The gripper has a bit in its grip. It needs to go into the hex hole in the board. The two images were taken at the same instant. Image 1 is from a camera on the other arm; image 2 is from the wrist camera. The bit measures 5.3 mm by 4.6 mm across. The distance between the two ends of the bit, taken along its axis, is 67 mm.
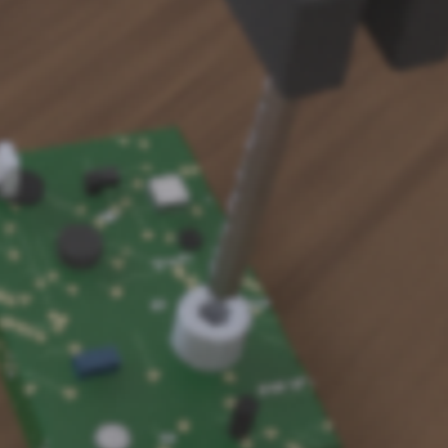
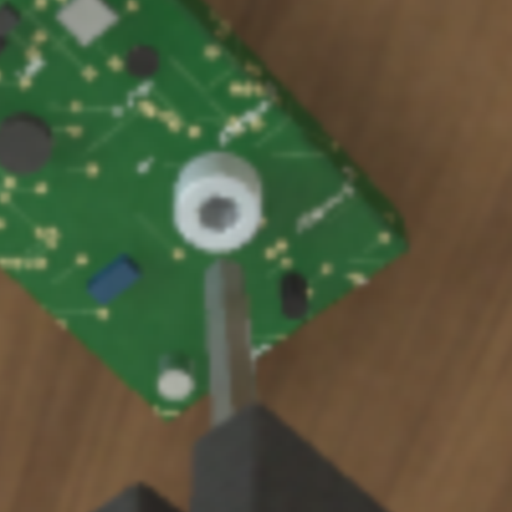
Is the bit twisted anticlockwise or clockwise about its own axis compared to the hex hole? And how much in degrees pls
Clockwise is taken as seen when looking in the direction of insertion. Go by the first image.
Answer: Unclear from this view: probably between 4° clockwise and 28° anticlockwise. A closer look or another angle would help.
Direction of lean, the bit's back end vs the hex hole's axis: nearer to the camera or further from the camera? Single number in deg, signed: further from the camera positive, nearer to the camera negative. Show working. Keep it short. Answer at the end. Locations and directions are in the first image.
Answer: If it were straight, the bit would be seen about 41° from end-on
It's seen about 43° from end-on
Its back end leans 43 - 41 = 2° further from the camera, so its tip points nearer to the camera
Final answer: 2
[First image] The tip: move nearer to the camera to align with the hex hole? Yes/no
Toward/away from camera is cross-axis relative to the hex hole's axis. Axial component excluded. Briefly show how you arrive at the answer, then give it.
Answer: The first image: tip at (222, 290), hex hole at (215, 312)
The second image: tip at (224, 276), hex hole at (218, 215)
Let g be the gap along the axis, d the offset away from the first image's camera, and s the offset to the right in the first image
s ≈ 0.1 mm
In the first image it looks 3.2 mm out along the axis: 0.65 g + 0.76 d = 3.2
In the second image it looks 7.5 mm out along the axis: 0.45 g - 0.89 d - 0.11 s = 7.5
Solving: g = 9.3 mm, d = -3.7 mm
Final answer: no
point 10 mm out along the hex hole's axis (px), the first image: (227, 268)
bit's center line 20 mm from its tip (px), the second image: (231, 356)
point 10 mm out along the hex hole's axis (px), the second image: (219, 252)
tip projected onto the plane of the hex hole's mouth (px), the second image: (224, 241)
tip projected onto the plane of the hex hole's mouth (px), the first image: (211, 330)
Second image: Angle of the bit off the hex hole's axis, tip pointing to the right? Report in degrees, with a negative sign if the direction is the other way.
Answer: -2
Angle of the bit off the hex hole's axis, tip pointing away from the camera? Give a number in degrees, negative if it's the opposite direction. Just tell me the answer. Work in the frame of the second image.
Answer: 2
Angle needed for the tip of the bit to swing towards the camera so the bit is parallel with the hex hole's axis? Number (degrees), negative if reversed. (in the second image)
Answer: 2
